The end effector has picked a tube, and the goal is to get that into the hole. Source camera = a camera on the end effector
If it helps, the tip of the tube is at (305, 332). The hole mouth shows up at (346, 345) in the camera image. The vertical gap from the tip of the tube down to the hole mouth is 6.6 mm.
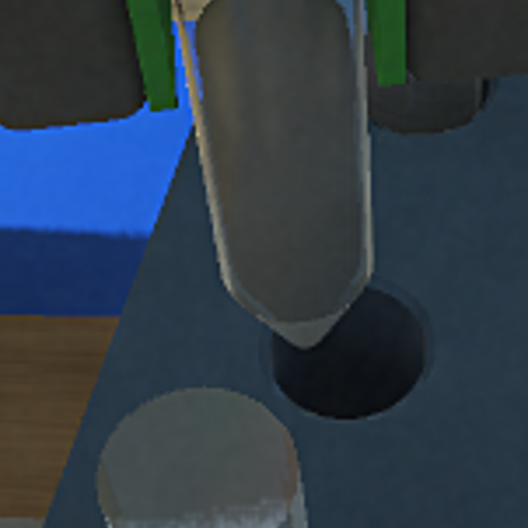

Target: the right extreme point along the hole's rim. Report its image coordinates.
(425, 337)

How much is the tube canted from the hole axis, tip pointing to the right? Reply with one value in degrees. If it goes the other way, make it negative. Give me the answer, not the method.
0

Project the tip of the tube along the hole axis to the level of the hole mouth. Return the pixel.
(309, 372)

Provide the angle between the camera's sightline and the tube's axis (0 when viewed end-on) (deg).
33°

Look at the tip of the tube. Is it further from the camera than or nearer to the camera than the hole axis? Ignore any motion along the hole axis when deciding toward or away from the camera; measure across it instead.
nearer

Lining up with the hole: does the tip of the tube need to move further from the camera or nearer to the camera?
further

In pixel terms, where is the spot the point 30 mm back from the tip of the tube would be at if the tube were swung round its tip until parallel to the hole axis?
(279, 103)

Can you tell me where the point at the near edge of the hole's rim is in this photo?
(353, 414)

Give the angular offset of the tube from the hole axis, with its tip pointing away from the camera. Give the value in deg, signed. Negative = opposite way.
0

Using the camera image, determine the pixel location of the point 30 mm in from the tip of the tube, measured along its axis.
(279, 103)
